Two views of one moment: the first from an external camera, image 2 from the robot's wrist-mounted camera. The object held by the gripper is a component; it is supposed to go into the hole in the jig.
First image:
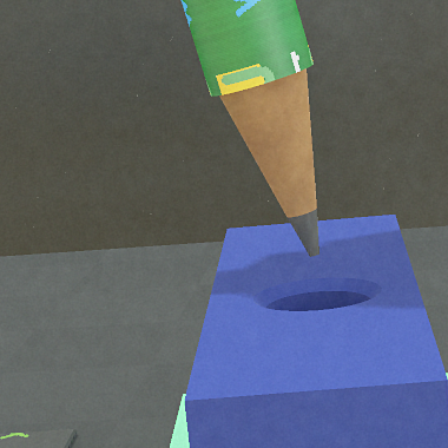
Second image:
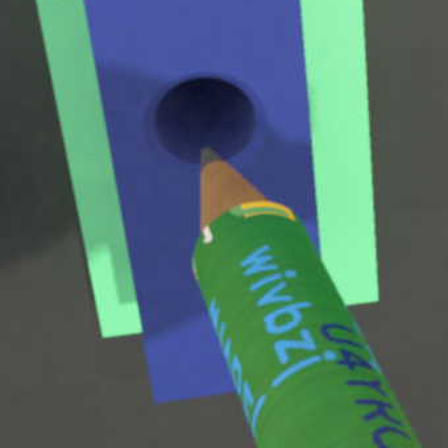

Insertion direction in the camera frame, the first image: [0.09, 0.96, 0.27]
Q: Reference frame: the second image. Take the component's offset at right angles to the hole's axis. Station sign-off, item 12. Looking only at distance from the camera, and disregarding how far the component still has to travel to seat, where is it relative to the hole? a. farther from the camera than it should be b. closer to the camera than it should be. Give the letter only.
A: a
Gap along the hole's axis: 6.8 mm
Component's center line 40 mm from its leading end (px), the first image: x=248, y=34
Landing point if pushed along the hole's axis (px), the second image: x=206, y=133
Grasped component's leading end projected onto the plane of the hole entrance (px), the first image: x=317, y=291
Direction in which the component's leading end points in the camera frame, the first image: [0.29, 0.92, 0.25]
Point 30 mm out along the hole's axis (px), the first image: x=303, y=125
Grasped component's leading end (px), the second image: x=206, y=152
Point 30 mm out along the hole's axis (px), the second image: x=207, y=219
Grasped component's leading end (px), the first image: x=314, y=254
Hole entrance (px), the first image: x=317, y=293
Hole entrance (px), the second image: x=205, y=126
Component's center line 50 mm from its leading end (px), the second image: x=282, y=321
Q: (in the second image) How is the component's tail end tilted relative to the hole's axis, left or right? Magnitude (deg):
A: Right, 12°
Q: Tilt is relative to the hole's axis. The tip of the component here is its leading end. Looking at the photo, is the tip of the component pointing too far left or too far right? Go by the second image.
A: It's pointing too far left.
